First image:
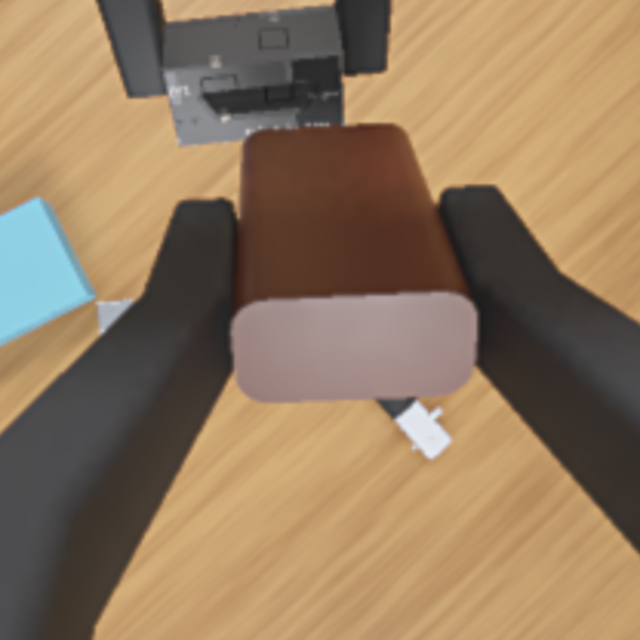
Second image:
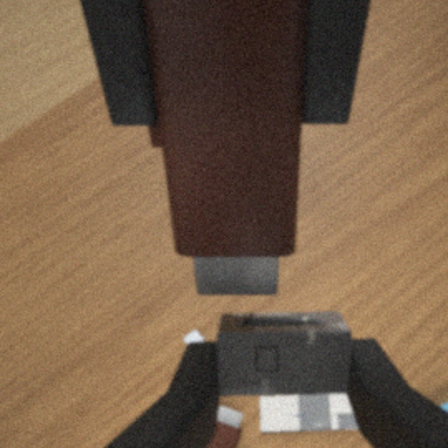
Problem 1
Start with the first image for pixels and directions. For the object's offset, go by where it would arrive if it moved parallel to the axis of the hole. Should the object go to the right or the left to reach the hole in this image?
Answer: The left

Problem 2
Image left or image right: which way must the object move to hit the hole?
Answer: Image left

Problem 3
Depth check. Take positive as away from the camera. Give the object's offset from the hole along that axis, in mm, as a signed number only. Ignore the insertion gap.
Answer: +4.0

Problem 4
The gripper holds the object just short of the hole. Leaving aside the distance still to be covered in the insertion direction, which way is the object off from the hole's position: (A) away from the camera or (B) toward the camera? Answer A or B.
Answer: A

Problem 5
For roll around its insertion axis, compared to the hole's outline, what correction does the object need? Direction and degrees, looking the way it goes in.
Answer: Counterclockwise 2.9°

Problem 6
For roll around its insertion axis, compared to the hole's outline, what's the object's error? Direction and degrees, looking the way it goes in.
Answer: Clockwise 2.9°

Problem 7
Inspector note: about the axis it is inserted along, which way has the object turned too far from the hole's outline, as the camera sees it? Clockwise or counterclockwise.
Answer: clockwise

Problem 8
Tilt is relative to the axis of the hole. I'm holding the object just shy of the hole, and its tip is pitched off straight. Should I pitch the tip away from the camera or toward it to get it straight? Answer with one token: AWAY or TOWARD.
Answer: TOWARD

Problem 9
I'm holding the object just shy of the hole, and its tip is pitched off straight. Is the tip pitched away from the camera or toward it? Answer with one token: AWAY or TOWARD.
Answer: AWAY

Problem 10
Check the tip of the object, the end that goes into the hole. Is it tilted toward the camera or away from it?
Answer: Away from it
